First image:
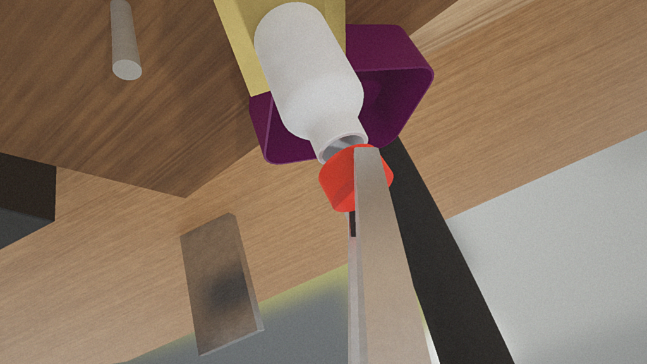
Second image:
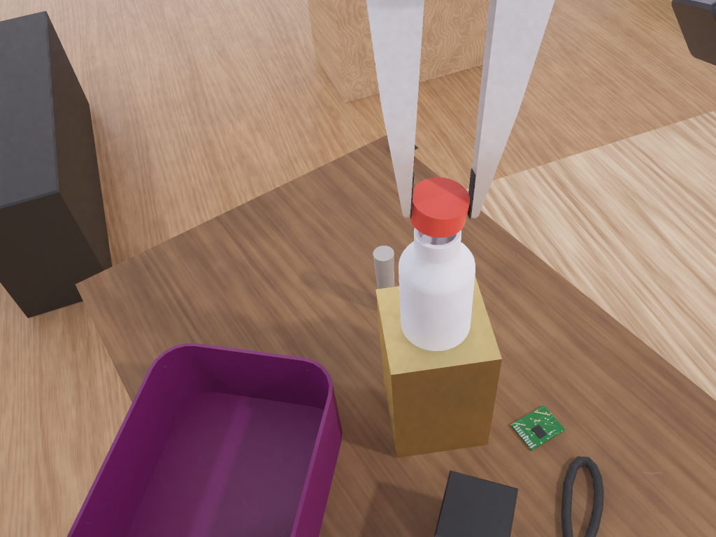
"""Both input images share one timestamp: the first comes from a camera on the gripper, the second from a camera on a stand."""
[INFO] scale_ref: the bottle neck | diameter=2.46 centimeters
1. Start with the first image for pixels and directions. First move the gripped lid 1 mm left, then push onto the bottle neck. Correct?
No. That move goes the wrong way. Tilt the gripped lid's back end 6 degrees left and 4 degrees to the far side, pivoting on its leading end. Move the gripped lid 1 mm right. Then guide it straight on.
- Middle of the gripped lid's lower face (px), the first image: (348, 167)
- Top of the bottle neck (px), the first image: (343, 149)
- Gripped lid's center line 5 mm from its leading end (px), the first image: (353, 175)
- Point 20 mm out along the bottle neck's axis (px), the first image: (360, 186)
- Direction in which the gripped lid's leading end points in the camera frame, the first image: [-0.41, -0.75, 0.52]
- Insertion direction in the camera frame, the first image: [-0.34, -0.83, 0.45]
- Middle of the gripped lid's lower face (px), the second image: (437, 216)
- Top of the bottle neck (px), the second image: (437, 231)
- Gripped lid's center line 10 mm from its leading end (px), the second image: (439, 203)
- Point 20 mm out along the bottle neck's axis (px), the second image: (438, 202)
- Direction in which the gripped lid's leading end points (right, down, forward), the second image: [-0.02, 0.61, 0.79]
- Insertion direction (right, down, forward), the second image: [0.08, 0.66, 0.75]
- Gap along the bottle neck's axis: 9 mm
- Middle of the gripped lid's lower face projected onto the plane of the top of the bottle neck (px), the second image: (437, 229)
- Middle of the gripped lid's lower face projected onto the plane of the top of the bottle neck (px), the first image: (340, 150)

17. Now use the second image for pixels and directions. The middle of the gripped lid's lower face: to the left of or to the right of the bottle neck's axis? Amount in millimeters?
0 mm

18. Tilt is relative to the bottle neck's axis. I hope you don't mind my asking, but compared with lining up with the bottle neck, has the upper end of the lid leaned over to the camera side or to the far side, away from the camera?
Camera side

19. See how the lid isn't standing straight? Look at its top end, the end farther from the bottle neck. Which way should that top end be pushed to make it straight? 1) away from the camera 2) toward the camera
1
